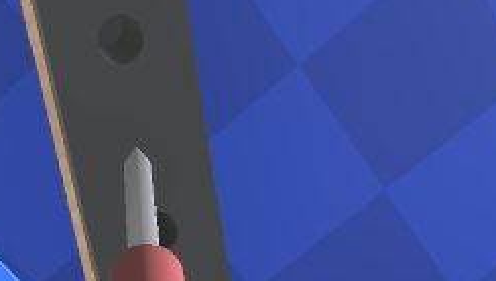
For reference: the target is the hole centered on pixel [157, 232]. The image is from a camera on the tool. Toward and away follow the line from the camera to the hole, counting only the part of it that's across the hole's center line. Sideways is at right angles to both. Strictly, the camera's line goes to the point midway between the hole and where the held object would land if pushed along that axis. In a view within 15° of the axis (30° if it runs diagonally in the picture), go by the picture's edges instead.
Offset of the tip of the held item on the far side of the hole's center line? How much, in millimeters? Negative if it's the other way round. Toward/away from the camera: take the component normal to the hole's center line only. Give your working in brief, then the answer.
Tip at (136, 148), hole at (157, 232)
Gap along the axis ≈ 0.2 mm
Pushed straight in, it lands at (136, 148)
Its miss has a component of 82.0 px nearer to the camera
Scale that way ≈ 6.13 px/mm
Offset = 82.0 / 6.13 = 13.4 mm
Final answer: -13.4
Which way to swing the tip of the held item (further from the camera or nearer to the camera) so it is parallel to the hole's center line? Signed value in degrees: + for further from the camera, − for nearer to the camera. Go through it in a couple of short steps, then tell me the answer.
Tip at (136, 148)
30 mm back along its center line: (143, 249)
If it were straight, that would be at (169, 197)
The difference has a component of 32.7 px further from the camera
At about 7.43 px/mm, that's 32.7 / 7.43 = 4.4 mm
Its rear end leans asin(4.4 / 30) = 8° that way, so its tip points nearer to the camera
Final answer: +8
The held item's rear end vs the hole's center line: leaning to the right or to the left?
Left
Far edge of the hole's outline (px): (167, 249)
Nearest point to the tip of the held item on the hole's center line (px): (157, 232)
